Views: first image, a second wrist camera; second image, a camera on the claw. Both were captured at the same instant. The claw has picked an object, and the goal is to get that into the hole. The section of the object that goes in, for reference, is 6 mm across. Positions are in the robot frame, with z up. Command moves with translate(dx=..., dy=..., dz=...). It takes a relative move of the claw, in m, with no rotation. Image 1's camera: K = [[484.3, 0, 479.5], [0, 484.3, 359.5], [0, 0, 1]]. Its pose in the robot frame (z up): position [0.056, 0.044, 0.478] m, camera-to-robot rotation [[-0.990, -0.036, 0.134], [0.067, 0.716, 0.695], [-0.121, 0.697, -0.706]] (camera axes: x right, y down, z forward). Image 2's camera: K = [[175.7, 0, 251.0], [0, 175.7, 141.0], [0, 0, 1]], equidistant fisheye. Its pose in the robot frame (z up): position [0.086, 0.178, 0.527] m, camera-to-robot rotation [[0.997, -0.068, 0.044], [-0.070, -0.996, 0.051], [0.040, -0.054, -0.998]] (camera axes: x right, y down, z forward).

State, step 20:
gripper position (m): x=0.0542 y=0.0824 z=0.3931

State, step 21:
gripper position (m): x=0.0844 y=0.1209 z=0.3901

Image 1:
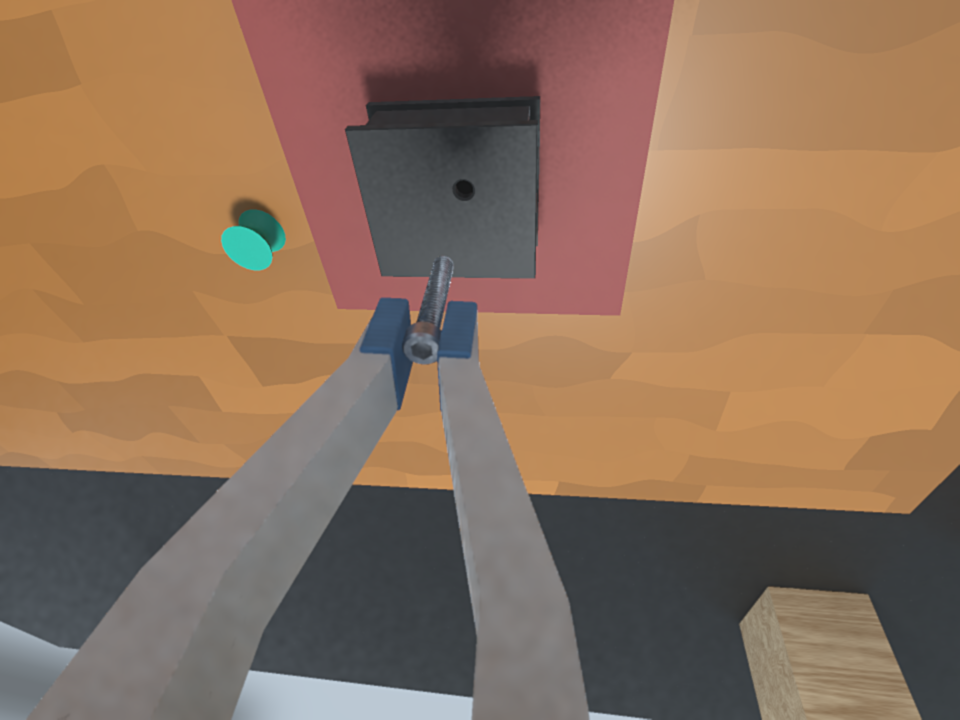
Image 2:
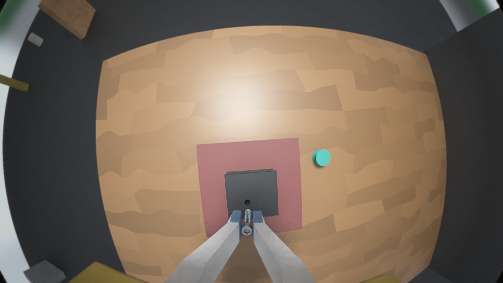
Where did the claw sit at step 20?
x=0.0542 y=0.0824 z=0.3931

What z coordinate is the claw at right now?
0.3901
